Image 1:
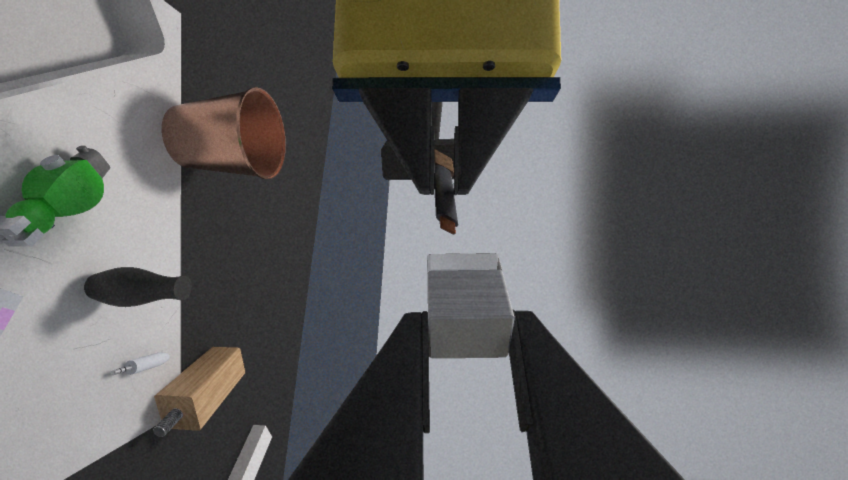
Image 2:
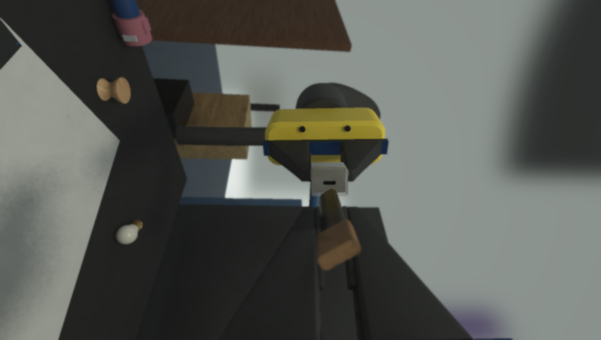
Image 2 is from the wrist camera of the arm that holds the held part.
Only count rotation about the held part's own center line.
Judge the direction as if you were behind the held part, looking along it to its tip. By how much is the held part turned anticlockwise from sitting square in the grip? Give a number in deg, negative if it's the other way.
31
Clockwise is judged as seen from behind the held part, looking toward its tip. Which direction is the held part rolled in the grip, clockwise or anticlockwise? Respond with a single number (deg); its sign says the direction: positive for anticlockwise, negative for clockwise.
31
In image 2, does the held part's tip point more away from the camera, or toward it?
Away
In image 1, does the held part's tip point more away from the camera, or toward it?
Toward
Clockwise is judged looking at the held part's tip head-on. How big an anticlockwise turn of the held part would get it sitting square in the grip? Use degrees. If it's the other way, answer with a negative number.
31
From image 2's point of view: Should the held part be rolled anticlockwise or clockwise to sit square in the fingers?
Clockwise
